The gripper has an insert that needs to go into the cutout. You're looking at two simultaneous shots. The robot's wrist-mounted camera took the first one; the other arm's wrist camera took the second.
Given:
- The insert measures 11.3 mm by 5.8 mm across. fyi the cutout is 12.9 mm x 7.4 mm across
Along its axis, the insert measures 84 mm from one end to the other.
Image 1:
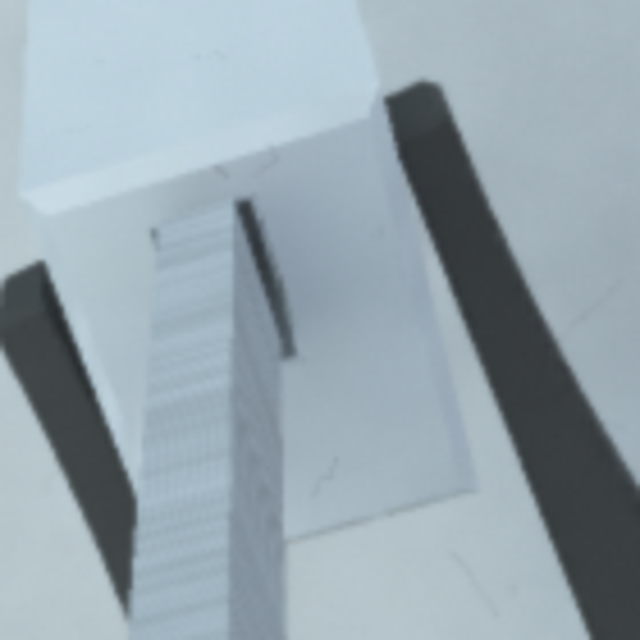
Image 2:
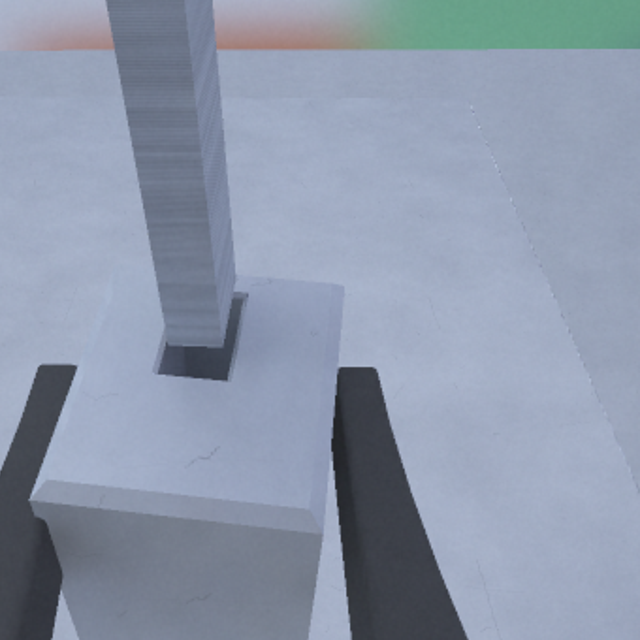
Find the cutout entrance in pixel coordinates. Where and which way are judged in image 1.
(229, 297)
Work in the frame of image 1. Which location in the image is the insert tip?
(220, 281)
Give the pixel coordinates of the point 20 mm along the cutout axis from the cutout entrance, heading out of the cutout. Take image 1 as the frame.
(245, 424)
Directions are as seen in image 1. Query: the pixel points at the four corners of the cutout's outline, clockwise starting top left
(156, 231), (251, 202), (299, 359), (209, 385)
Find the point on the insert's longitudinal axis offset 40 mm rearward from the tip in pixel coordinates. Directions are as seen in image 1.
(214, 574)
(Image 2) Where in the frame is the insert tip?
(203, 310)
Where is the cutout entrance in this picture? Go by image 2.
(202, 331)
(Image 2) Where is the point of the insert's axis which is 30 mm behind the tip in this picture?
(167, 31)
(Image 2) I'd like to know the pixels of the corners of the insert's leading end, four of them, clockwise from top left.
(185, 275), (236, 277), (222, 347), (168, 345)
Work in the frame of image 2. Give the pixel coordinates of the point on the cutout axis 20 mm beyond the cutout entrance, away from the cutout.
(194, 170)
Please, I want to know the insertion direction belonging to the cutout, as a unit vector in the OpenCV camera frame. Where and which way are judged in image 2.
[0.00, 0.63, 0.78]
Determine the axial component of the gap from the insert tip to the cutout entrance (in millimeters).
1 mm
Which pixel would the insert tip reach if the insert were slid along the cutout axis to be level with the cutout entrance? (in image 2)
(203, 318)
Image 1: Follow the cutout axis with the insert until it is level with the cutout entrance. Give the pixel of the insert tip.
(219, 273)
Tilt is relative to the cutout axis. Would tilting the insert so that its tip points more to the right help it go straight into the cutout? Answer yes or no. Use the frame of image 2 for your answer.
no
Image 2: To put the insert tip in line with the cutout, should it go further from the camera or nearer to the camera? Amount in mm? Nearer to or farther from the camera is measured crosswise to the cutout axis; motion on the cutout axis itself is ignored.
Nearer, 2 mm
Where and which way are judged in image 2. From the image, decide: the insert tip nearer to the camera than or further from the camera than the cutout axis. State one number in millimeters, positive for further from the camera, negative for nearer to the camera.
+2
